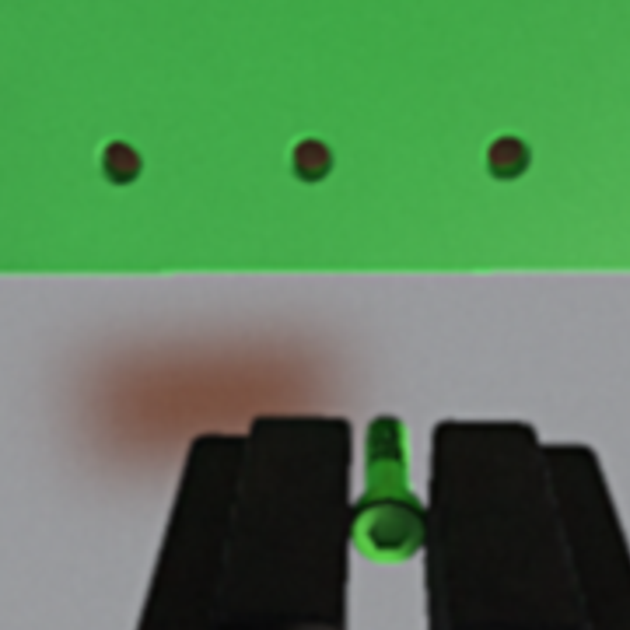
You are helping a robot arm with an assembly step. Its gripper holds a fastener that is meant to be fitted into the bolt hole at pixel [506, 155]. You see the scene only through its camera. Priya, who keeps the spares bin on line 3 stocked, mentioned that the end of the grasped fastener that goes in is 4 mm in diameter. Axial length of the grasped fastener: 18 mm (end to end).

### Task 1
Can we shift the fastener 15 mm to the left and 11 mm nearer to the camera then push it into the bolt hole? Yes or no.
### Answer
No. That move goes the wrong way. Tilt the fastener's tail end 3° further from the camera, pivoting on its tip. Shift the fastener 15 mm to the right and 11 mm nearer to the camera. Then push it straight in.
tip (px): (386, 432)
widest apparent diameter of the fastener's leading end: 43 px
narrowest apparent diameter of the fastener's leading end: 38 px
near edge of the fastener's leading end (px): (383, 413)
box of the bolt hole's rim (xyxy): [486, 136, 527, 175]
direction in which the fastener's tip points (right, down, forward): [0.07, -0.50, 0.86]
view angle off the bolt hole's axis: 18°
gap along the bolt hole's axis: 39 mm
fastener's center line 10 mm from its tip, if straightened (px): (386, 491)
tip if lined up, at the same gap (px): (546, 296)
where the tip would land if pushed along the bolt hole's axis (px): (385, 269)
